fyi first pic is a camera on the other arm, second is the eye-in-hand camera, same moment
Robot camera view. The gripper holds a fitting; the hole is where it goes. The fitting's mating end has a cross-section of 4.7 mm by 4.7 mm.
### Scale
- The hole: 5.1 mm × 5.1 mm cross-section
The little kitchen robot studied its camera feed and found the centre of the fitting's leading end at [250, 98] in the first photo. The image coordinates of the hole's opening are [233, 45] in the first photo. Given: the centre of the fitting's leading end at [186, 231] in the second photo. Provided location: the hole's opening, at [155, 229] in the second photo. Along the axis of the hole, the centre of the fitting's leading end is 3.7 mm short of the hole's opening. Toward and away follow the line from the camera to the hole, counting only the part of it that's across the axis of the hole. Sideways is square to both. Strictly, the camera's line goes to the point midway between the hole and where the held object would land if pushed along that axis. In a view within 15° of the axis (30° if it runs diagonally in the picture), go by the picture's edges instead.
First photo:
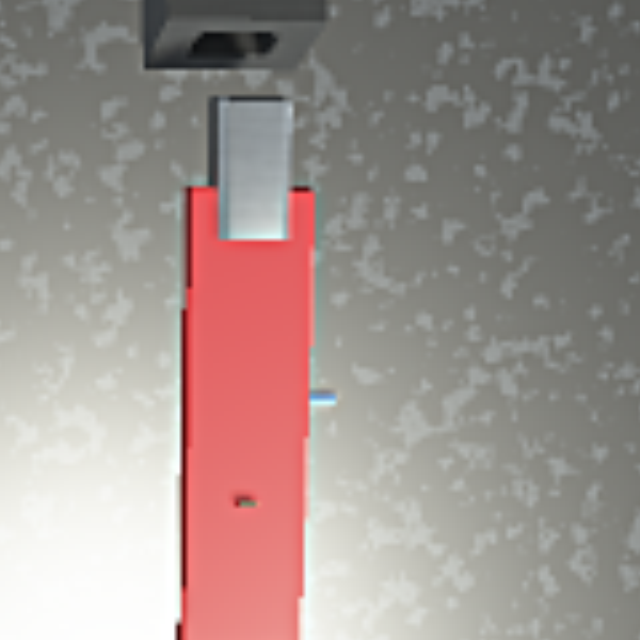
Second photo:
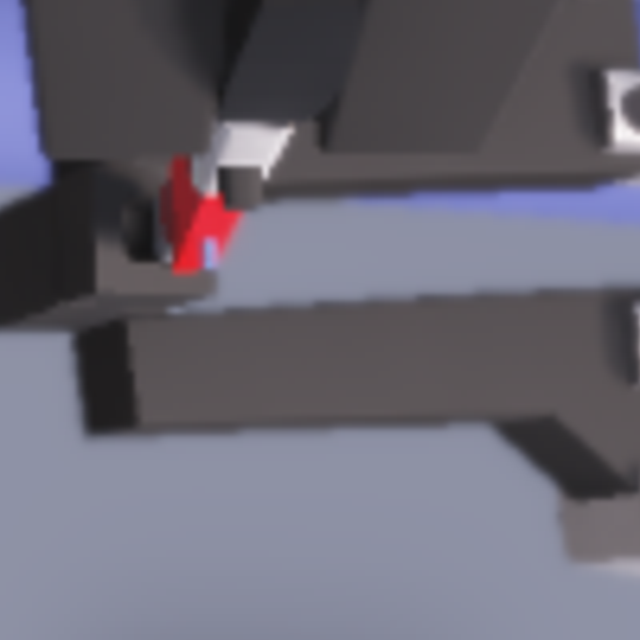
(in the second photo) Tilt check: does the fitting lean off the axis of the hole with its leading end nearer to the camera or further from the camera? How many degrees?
further, 20°
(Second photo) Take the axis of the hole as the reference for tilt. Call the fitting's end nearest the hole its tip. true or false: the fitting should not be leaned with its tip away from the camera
true
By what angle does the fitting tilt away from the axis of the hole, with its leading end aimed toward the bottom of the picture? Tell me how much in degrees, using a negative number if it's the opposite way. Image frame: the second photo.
8
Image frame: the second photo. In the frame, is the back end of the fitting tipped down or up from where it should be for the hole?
up
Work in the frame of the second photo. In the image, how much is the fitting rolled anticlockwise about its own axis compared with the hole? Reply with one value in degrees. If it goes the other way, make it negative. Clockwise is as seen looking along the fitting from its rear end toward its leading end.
0
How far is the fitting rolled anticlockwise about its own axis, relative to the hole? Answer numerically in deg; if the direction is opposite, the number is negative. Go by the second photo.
0
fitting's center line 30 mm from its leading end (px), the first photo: [240, 565]
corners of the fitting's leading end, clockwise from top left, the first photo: [206, 95], [280, 96], [296, 101], [220, 100]
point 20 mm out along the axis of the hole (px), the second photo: [275, 182]
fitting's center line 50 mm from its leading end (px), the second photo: [244, 86]
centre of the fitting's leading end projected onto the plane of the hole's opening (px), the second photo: [165, 239]
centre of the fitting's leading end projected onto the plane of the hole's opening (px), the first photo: [247, 41]
